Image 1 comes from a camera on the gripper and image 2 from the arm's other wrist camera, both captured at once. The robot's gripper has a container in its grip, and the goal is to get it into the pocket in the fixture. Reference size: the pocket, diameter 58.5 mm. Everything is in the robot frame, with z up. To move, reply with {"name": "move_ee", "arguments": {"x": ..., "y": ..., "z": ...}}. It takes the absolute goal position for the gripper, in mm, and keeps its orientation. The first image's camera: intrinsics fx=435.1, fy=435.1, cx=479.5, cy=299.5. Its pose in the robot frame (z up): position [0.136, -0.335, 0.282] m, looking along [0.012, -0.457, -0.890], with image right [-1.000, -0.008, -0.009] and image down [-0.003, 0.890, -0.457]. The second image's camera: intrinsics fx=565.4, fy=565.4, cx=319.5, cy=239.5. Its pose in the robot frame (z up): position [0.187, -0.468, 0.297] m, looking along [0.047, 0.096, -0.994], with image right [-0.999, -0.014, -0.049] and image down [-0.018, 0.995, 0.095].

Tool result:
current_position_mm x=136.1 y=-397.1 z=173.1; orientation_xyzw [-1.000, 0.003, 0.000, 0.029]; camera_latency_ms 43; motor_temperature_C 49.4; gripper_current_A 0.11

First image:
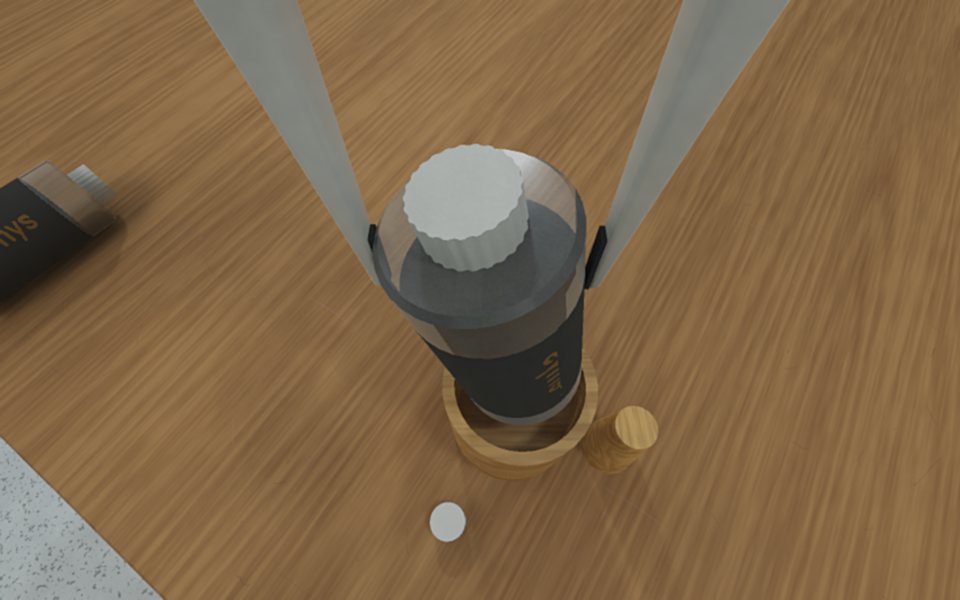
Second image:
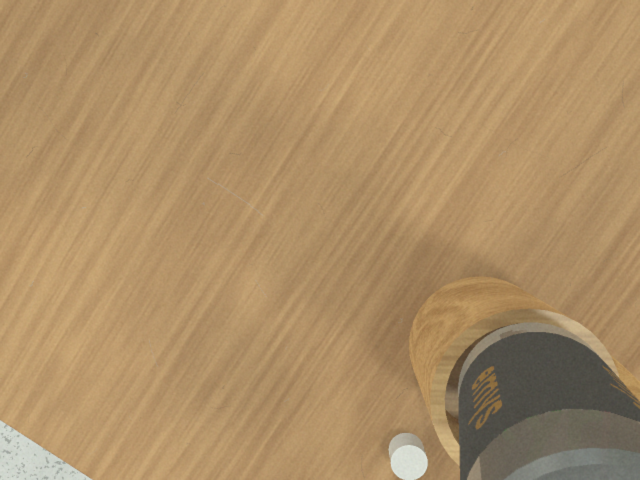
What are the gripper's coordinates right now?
x=136.1 y=-397.1 z=173.1

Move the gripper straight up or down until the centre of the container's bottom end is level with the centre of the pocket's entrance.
{"name": "move_ee", "arguments": {"x": 136.1, "y": -397.1, "z": 167.1}}
